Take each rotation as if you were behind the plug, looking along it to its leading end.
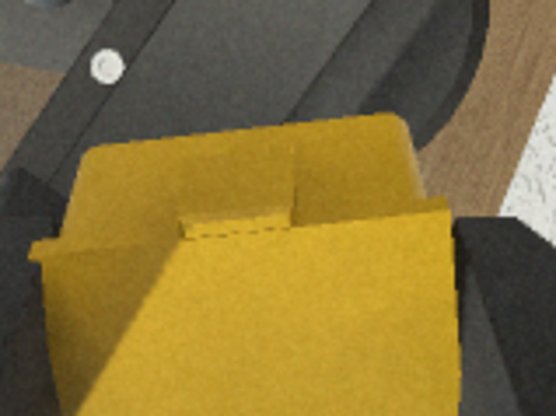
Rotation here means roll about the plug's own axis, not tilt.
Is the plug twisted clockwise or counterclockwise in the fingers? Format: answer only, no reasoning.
Counterclockwise
